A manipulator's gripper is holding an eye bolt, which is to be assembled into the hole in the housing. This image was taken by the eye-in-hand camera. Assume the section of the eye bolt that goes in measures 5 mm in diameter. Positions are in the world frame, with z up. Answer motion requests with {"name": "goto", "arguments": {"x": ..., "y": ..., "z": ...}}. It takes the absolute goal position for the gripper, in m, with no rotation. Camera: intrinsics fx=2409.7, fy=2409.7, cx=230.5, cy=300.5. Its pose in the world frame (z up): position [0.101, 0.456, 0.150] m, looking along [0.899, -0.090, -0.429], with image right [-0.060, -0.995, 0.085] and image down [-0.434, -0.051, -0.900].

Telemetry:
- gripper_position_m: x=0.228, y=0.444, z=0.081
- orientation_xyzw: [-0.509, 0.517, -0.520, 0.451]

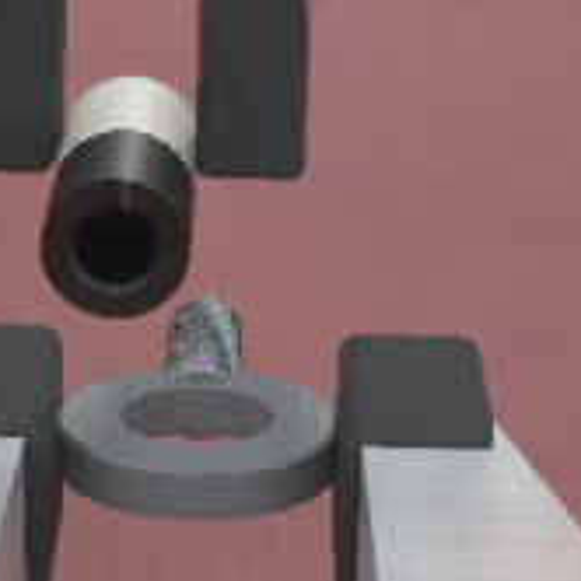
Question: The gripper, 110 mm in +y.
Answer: {"name": "goto", "arguments": {"x": 0.228, "y": 0.554, "z": 0.081}}
